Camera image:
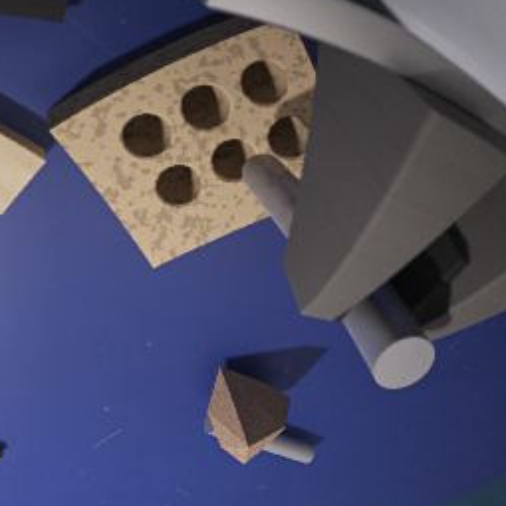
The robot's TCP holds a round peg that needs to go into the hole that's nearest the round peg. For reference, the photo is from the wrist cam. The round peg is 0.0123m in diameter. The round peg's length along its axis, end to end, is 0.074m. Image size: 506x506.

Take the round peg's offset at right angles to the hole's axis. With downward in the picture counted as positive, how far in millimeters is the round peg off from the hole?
-4.3 mm

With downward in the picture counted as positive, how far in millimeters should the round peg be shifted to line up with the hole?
+4.3 mm

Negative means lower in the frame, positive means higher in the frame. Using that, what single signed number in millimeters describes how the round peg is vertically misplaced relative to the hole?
+4.3 mm
